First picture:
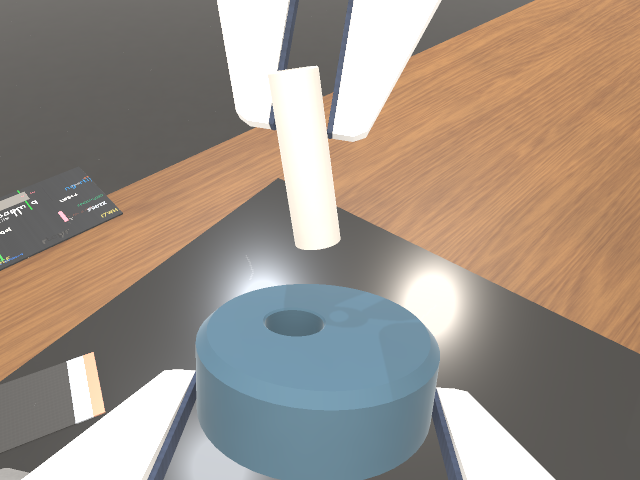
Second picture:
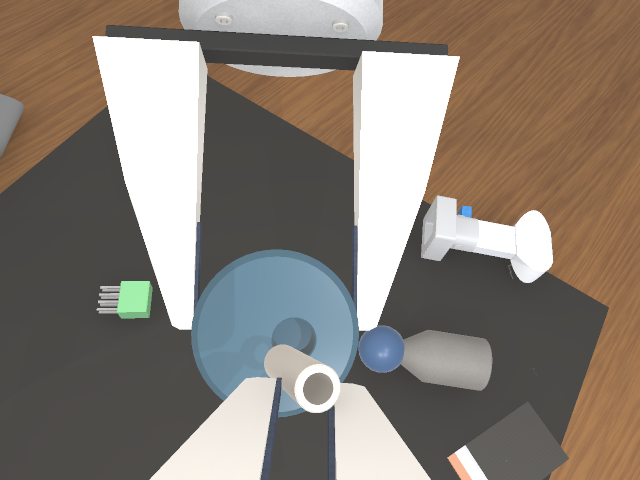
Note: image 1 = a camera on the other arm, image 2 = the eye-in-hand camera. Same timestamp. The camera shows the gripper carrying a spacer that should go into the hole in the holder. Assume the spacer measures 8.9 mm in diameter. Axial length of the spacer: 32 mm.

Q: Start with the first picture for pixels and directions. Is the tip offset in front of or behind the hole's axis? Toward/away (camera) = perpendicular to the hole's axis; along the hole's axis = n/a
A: Behind

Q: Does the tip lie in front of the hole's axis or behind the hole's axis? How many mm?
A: 2.8 mm behind

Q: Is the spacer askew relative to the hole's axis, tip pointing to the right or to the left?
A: Right

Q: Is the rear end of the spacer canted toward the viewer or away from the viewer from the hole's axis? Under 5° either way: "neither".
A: neither
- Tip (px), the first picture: (317, 241)
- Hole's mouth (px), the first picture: (294, 321)
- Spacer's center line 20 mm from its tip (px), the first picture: (302, 138)
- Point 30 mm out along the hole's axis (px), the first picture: (302, 171)
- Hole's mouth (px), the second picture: (294, 339)
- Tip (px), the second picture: (281, 362)
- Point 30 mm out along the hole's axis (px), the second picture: (299, 362)
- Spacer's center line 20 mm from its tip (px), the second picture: (302, 377)
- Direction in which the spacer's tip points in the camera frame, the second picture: [-0.28, 0.08, 0.96]
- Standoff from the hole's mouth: 16.0 mm
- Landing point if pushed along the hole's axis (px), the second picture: (281, 350)
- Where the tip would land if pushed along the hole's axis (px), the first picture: (313, 315)

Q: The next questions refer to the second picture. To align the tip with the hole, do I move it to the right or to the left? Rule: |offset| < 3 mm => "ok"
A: Right

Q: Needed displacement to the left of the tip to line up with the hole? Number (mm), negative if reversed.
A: -3.6

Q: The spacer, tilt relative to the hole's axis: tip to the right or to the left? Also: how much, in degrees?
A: 11° left

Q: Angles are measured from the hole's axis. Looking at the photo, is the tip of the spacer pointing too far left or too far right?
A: It's pointing too far left.

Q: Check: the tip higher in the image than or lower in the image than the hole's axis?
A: Lower

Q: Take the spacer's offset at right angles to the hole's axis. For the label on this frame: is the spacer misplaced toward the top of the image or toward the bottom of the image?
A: Bottom
